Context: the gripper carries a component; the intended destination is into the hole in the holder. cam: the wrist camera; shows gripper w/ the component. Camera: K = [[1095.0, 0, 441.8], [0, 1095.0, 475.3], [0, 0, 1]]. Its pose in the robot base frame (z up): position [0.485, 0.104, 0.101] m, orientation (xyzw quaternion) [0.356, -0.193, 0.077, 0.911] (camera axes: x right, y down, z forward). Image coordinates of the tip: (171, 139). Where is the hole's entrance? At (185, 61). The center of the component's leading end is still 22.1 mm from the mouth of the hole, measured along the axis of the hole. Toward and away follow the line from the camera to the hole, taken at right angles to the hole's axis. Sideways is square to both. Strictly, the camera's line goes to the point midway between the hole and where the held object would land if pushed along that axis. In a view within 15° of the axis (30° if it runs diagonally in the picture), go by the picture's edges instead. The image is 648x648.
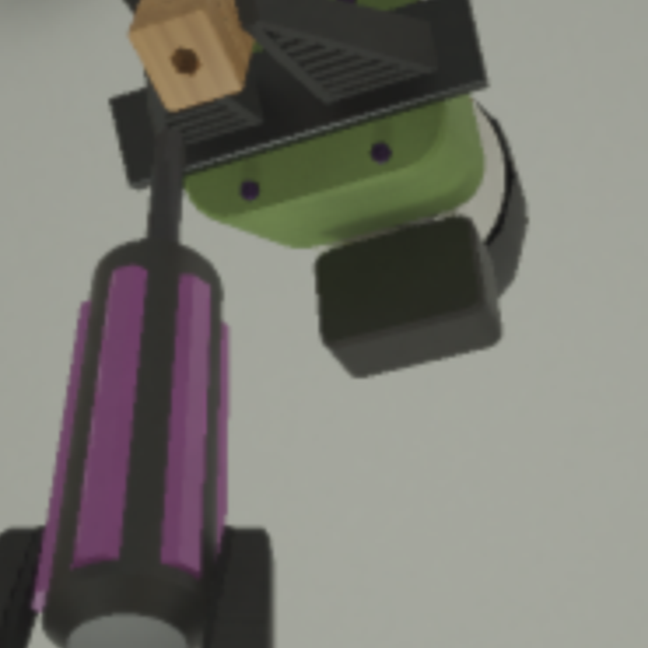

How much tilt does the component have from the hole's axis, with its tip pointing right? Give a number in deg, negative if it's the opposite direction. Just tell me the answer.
-6
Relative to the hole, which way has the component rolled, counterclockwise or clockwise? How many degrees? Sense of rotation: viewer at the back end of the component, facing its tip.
Unclear from this view: probably between 32° clockwise and 0°. I'd look again from closer, or from another side.
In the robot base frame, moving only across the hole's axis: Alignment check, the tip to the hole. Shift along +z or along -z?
-z
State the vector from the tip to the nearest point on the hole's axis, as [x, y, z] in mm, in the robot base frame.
[0.5, 0.0, -2.5]
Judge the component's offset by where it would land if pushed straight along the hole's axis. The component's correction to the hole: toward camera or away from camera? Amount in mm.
Toward camera, 2 mm.
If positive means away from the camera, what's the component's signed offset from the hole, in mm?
+2 mm
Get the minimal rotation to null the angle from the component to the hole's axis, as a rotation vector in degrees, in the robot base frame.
[-4, 0, 5]
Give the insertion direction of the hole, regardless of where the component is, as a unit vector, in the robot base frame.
[0.00, -1.00, 0.00]
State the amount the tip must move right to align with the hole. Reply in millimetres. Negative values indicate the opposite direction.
-2
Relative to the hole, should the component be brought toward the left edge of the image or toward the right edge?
It should be brought toward the left edge.
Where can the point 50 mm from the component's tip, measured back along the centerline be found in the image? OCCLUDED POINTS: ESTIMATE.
(154, 337)
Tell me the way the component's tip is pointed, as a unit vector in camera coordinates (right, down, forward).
[-0.11, -0.75, 0.65]
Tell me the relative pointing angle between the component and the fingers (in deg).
7°
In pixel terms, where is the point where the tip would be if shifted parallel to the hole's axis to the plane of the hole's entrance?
(191, 75)
